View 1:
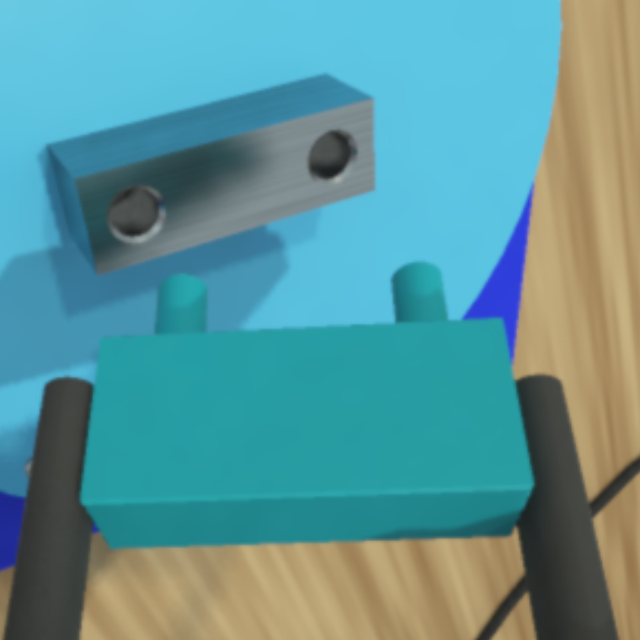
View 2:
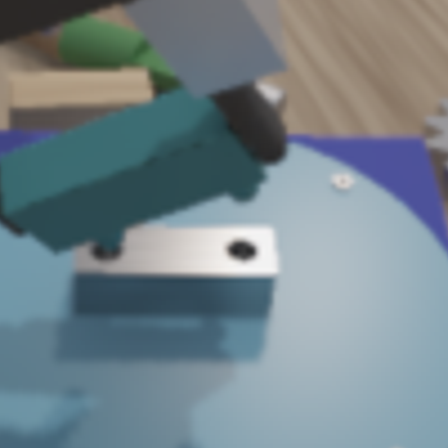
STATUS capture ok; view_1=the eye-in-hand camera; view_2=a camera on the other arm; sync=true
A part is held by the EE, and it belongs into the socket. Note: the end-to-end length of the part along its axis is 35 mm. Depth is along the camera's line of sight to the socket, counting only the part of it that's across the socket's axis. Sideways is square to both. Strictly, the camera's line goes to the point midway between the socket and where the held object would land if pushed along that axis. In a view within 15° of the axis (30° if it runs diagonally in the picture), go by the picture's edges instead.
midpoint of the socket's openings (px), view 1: (238, 185)
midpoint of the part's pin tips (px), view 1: (298, 281)
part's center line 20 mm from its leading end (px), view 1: (302, 408)
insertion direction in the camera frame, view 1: [-0.44, -0.53, 0.73]
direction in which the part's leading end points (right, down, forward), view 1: [0.00, -0.85, 0.53]
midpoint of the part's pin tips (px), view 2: (178, 214)
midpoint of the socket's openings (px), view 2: (174, 249)
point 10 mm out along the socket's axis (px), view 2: (176, 218)
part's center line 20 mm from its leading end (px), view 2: (140, 176)
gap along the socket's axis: 18 mm
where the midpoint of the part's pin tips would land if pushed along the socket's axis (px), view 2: (174, 272)
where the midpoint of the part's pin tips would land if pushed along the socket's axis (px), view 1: (242, 229)

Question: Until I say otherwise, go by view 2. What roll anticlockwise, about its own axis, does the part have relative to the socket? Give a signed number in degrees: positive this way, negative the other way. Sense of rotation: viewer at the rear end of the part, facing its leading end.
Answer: +4

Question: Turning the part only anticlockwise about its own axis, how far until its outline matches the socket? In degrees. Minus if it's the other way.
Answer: -4

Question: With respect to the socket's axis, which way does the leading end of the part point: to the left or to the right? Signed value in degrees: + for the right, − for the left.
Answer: +24

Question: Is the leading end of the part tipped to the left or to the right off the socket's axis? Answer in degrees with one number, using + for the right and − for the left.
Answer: +24

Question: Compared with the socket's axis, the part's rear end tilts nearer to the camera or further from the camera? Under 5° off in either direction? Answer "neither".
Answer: nearer

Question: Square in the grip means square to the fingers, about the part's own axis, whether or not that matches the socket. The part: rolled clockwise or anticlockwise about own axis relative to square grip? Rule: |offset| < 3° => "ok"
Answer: anticlockwise

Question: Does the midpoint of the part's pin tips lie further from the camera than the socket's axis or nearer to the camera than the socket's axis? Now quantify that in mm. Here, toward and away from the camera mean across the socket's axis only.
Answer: 7 mm nearer

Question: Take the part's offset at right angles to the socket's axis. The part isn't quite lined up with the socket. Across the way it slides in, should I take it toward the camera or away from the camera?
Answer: away
